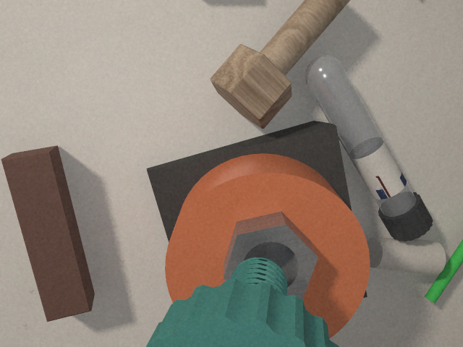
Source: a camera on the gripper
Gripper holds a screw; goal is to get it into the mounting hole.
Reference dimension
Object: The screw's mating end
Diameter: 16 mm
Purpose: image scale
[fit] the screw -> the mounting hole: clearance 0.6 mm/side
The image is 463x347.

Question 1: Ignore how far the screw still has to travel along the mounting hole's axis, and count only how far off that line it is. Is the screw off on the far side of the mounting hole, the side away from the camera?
No
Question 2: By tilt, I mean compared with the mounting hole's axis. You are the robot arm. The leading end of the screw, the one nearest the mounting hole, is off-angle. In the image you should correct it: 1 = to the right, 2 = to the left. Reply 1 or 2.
2
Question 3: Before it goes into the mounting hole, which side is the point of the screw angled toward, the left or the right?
It's angled toward the right.
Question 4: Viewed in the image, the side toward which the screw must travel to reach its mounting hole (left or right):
Right
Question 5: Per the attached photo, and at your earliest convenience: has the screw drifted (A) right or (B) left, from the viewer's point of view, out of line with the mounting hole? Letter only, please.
B
